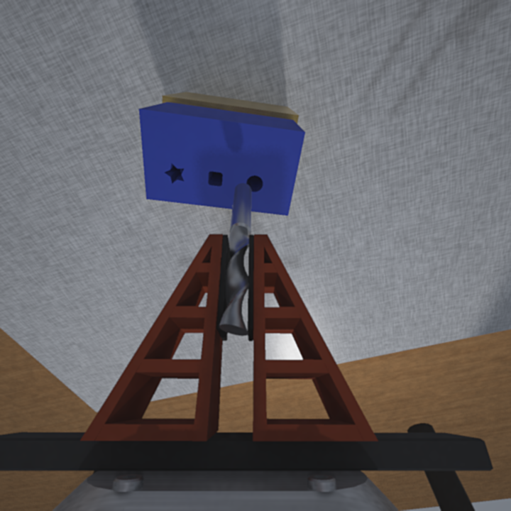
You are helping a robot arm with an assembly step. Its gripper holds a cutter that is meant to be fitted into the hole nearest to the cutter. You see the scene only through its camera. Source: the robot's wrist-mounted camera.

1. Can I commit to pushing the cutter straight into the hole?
Not yet. Swing the cutter's back end 7° towards the camera, pivoting on its leading end. Move the cutter 5.4 mm right. Then guide it straight in.
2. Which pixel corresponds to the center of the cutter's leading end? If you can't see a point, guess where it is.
[243, 190]
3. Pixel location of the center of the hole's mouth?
[254, 183]
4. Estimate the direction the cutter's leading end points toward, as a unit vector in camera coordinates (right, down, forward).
[-0.01, -0.63, 0.78]
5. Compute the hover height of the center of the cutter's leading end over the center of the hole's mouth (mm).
9.8 mm
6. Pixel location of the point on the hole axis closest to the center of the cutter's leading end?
[254, 190]
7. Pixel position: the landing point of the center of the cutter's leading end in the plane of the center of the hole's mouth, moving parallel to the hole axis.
[243, 183]
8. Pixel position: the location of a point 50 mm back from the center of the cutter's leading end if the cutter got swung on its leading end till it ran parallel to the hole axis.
[237, 244]
